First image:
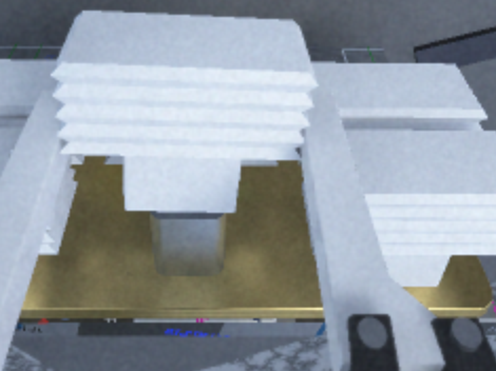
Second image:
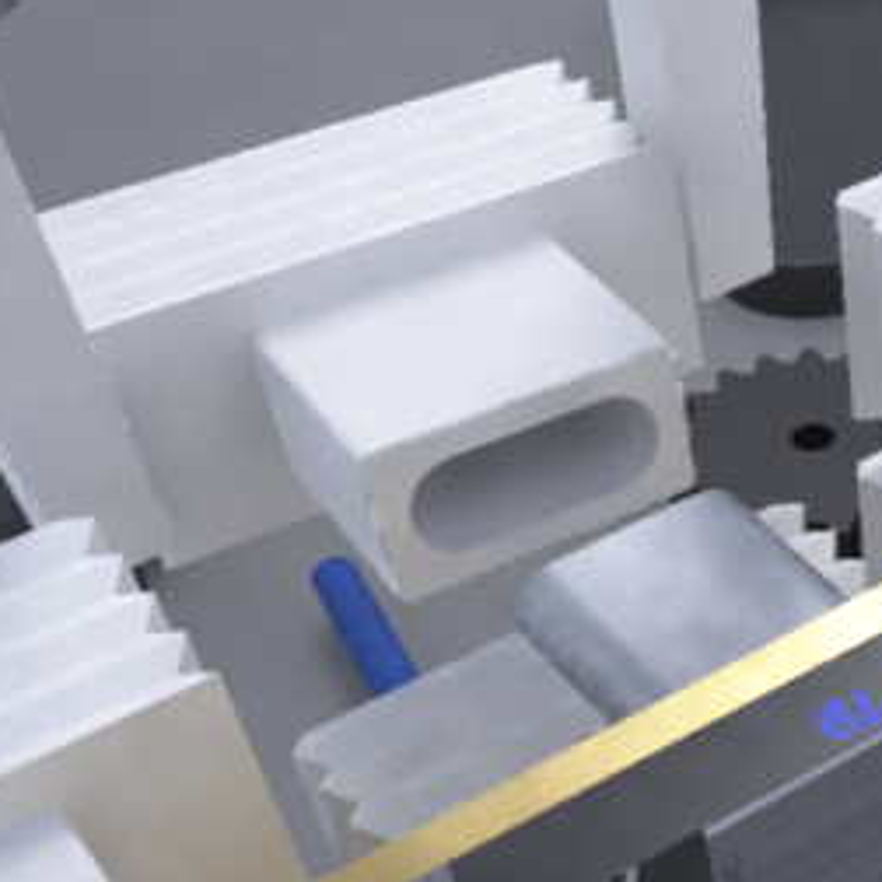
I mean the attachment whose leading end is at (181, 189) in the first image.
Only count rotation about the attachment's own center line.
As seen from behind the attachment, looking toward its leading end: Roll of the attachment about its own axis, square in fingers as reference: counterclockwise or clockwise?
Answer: counterclockwise
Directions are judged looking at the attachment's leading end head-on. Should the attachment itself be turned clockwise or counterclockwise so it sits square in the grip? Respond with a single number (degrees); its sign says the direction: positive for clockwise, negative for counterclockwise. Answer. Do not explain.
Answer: -2
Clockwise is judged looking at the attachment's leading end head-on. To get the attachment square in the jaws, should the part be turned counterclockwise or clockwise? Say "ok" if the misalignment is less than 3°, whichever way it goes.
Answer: ok
